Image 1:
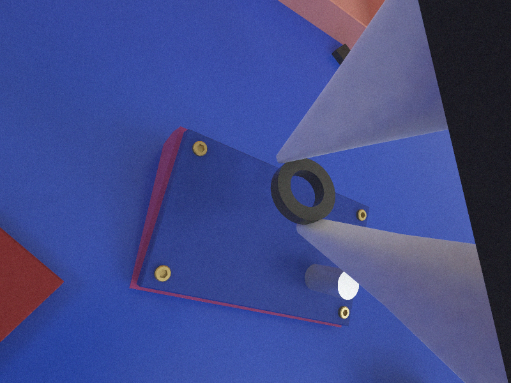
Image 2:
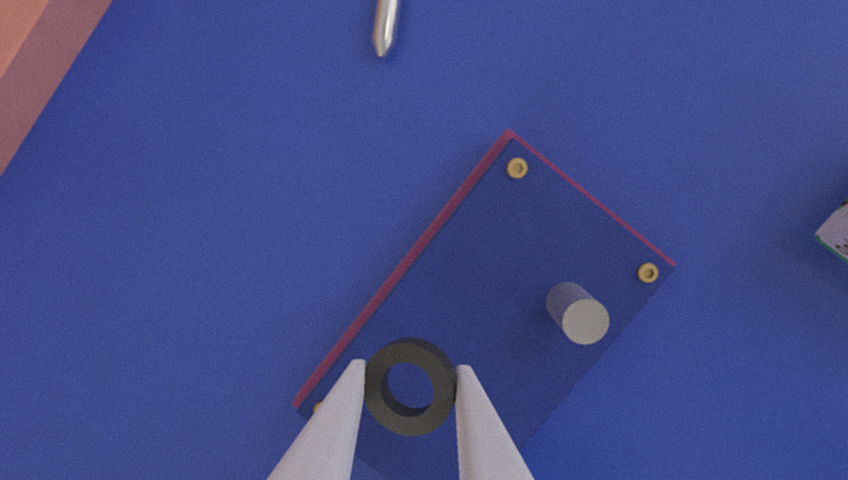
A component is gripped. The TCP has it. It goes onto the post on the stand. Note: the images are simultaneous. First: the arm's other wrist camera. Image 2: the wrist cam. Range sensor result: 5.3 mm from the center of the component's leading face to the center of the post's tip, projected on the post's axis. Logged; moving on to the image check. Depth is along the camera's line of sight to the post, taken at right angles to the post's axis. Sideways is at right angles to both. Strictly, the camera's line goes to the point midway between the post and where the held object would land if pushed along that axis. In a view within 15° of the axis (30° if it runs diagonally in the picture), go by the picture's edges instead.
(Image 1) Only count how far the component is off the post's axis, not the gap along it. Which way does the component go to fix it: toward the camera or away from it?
Away from the camera, 29.4 mm.

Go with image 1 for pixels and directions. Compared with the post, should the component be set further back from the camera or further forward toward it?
Further back

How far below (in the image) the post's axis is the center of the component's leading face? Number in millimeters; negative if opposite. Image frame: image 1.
-29.5

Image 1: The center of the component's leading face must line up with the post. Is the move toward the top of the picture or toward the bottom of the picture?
down

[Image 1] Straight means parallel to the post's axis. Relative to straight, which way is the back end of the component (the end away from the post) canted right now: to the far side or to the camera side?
Camera side

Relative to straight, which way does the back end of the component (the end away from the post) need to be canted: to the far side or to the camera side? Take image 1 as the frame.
Far side

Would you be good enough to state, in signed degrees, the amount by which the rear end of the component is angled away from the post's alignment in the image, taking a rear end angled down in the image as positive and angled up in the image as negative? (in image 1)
-14.7°

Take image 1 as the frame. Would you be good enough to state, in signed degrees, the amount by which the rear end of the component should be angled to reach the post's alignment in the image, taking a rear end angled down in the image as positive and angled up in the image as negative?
+14.7°
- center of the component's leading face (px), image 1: [299, 193]
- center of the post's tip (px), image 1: [348, 284]
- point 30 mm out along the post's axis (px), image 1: [424, 301]
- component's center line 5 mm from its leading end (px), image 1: [307, 188]
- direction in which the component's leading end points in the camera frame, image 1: [-0.41, 0.33, 0.85]
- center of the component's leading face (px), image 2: [413, 382]
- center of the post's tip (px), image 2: [585, 321]
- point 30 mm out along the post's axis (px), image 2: [629, 367]
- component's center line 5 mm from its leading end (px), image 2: [406, 389]
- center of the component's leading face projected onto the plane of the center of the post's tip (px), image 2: [413, 373]
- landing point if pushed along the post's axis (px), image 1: [289, 194]

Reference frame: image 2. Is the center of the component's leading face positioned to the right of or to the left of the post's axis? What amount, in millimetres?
41.6 mm left

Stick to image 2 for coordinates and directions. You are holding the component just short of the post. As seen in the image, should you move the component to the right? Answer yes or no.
Yes
